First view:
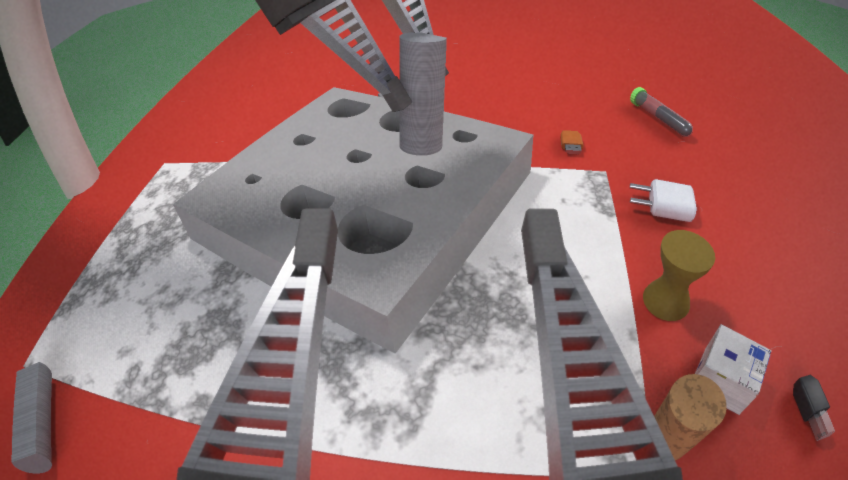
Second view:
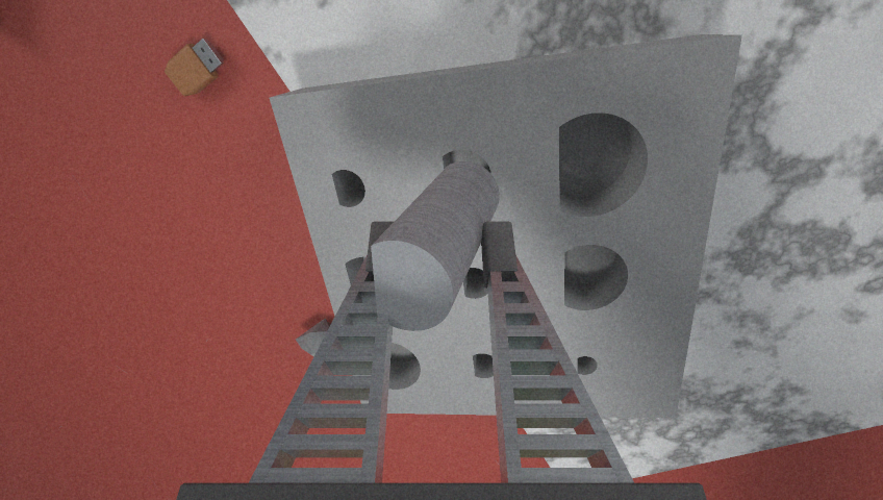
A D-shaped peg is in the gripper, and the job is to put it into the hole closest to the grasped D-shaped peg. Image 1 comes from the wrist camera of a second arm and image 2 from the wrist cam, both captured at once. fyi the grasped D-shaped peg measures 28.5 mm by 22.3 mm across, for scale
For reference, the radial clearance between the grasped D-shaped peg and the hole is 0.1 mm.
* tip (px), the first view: (420,145)
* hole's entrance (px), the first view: (424,175)
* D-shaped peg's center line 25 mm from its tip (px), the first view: (421,111)
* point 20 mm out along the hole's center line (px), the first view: (422,152)
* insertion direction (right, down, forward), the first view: [0.07, 0.71, 0.70]
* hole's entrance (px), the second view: (462,178)
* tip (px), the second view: (465,194)
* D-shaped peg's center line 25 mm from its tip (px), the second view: (450,217)
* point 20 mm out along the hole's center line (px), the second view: (457,193)
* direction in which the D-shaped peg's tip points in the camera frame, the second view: [0.28, -0.45, 0.85]
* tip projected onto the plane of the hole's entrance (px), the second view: (470,173)
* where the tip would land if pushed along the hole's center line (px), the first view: (424,179)

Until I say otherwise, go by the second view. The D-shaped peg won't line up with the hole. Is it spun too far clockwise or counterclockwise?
It's spun 8° too far clockwise.

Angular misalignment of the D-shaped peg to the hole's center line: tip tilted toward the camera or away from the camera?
toward

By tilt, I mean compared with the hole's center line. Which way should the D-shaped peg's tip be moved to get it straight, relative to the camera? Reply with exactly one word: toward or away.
away

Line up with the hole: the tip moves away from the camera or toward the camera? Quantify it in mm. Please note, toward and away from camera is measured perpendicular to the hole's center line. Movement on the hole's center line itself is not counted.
3.5 mm away

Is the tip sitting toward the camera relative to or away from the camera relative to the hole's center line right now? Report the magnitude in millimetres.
3.5 mm toward

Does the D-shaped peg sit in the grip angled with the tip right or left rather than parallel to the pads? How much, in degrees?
16° right

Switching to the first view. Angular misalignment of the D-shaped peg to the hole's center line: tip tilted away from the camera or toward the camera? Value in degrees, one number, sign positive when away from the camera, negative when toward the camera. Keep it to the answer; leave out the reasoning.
-6

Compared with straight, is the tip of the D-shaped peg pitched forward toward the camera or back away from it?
The tip is pitched forward toward the camera.

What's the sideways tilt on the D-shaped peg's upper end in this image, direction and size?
Right, 6°

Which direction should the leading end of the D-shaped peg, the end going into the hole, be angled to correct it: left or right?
right

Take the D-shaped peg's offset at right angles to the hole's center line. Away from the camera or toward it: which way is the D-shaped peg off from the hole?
toward
